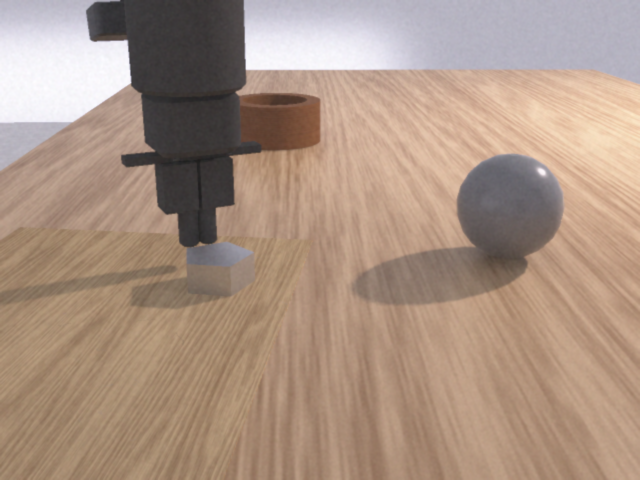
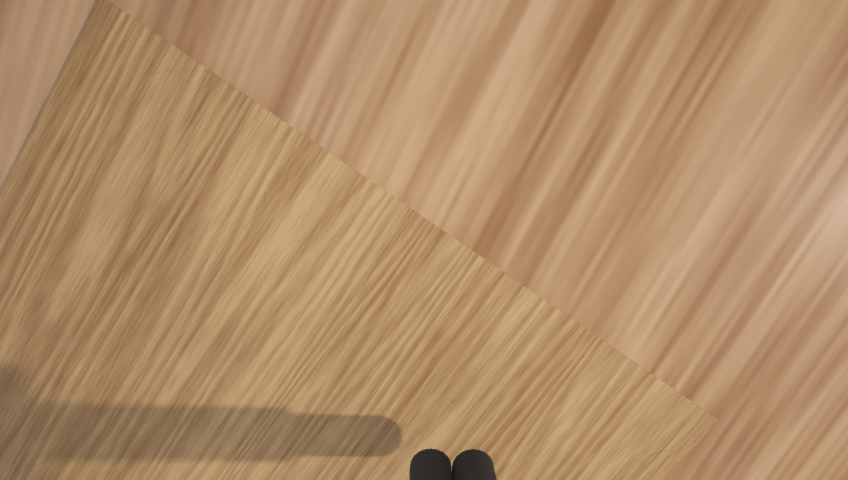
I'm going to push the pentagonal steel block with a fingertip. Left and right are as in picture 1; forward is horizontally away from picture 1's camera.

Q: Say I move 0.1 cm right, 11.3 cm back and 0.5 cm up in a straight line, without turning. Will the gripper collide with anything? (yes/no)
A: yes
